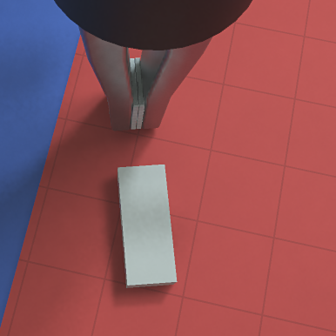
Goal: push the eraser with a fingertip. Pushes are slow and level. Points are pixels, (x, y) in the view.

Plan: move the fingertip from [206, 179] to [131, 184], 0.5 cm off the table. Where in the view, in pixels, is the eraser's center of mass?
[145, 225]

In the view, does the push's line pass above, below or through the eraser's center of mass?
Above it

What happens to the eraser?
It slides, and turns counterclockwise by about 45° (seen from above).
